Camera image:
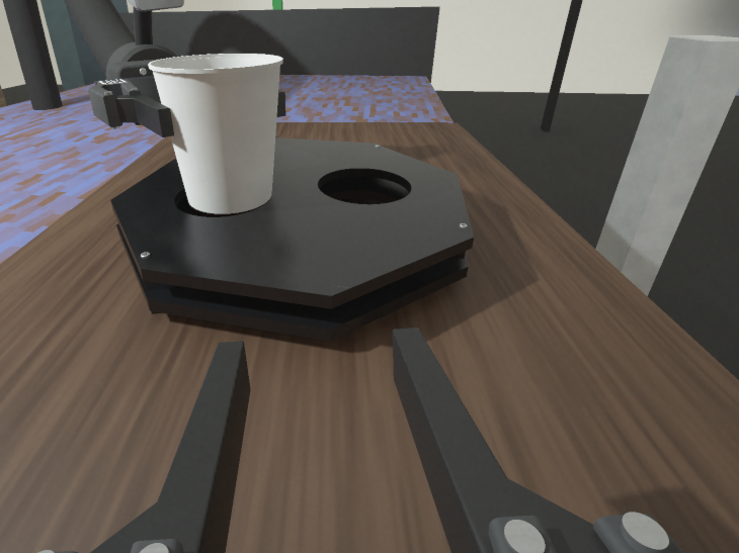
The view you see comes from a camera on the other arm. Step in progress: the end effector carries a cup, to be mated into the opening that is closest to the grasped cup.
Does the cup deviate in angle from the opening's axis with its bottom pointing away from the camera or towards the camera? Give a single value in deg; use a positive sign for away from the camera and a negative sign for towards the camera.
0

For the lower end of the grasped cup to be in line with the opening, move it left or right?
left
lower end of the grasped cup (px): (230, 195)
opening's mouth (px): (224, 195)
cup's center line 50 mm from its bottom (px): (223, 120)
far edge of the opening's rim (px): (222, 177)
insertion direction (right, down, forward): [0.02, 0.90, 0.43]
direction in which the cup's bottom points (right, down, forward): [0.02, 0.90, 0.43]

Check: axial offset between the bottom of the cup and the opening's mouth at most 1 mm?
yes
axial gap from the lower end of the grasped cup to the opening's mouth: 0 mm
